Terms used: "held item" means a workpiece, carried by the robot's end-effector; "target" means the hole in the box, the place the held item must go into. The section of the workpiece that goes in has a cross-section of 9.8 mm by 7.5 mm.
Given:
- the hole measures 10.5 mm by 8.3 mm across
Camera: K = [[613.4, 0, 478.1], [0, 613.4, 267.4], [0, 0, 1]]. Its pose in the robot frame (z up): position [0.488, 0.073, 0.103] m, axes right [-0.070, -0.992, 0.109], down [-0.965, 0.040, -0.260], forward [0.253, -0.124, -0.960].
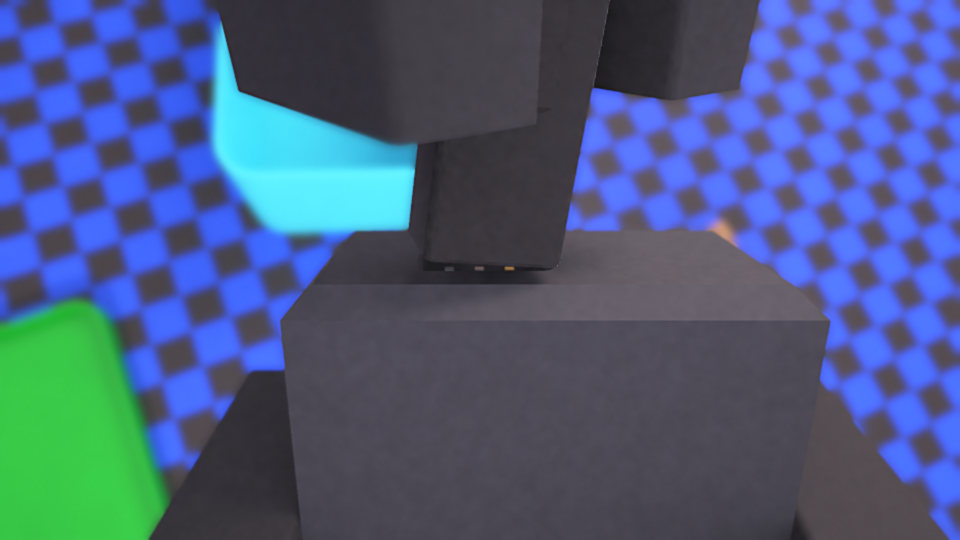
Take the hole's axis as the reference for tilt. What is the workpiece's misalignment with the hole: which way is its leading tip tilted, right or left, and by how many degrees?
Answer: Left, 8 degrees

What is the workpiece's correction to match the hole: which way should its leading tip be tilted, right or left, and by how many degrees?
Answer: Right, 8 degrees

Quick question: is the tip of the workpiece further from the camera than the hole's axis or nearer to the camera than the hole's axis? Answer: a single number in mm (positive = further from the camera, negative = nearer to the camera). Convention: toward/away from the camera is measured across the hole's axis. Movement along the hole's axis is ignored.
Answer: -4.9

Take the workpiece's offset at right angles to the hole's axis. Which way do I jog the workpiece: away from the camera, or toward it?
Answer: away

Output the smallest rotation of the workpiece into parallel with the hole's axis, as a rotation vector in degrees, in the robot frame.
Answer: [-4, 0, 7]

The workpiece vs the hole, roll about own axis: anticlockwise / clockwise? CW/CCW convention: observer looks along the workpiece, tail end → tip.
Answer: anticlockwise

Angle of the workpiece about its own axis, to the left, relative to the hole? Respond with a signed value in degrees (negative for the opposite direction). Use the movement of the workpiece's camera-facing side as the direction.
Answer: -15

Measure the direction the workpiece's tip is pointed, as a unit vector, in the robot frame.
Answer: [-0.83, 0.14, -0.54]

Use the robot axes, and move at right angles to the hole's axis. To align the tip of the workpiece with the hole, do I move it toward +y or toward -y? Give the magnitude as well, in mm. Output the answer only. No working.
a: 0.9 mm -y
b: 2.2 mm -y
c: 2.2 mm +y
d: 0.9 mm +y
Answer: a

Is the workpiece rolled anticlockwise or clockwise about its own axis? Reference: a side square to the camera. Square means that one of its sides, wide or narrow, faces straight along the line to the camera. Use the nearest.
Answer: anticlockwise

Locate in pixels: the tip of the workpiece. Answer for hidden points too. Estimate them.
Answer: x=480, y=249

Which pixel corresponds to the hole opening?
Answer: x=484, y=255

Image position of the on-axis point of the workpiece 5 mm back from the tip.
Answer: x=490, y=181

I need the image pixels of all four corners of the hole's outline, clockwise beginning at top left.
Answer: x=423, y=241, x=544, y=241, x=555, y=271, x=413, y=271

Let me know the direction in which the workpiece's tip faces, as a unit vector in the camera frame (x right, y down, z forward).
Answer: [-0.14, 0.95, 0.29]

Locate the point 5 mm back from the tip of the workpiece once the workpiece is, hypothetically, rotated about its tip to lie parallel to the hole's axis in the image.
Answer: x=480, y=180

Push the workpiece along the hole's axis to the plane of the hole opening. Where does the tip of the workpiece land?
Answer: x=480, y=274

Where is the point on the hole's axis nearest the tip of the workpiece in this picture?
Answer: x=484, y=232

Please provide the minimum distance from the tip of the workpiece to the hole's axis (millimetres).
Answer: 4.9 mm
